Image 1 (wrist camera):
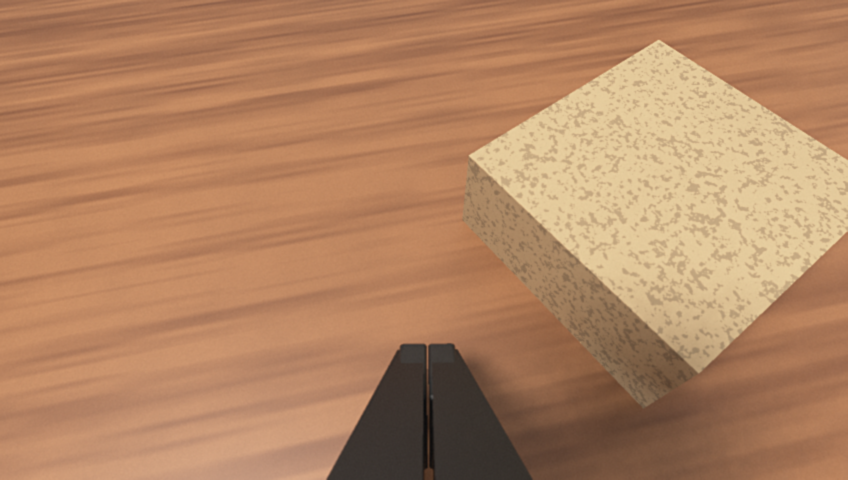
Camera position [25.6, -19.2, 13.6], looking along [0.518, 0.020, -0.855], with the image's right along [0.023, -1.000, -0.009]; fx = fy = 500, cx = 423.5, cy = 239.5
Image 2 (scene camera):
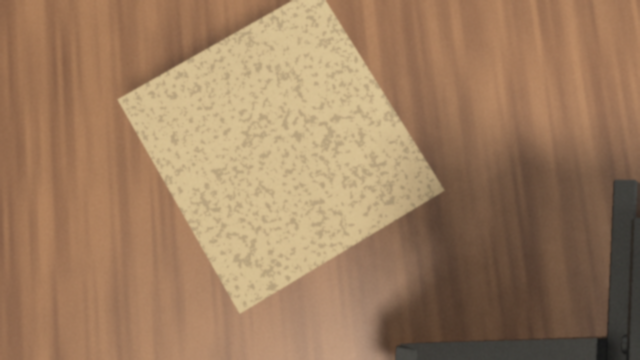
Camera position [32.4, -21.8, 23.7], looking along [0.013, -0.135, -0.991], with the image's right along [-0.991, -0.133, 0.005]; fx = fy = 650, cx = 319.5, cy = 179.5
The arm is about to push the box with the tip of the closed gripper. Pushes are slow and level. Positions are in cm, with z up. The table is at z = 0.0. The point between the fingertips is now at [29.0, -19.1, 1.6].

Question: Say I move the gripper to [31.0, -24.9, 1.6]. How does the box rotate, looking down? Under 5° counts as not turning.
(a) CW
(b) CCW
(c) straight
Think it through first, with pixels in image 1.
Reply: The push goes from [427, 377] to [649, 303].
In image 1, it goes mostly right.
The center of mass is at [651, 206].
The push's line passes below the center of mass.
Pushing right, below the center of mass, turns it counterclockwise.
Answer: b

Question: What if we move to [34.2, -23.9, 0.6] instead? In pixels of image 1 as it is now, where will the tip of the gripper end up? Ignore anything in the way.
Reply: [585, 222]

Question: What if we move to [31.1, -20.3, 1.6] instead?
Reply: [472, 297]

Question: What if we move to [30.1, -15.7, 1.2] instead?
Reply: [297, 337]

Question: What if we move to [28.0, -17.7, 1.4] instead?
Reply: [367, 422]
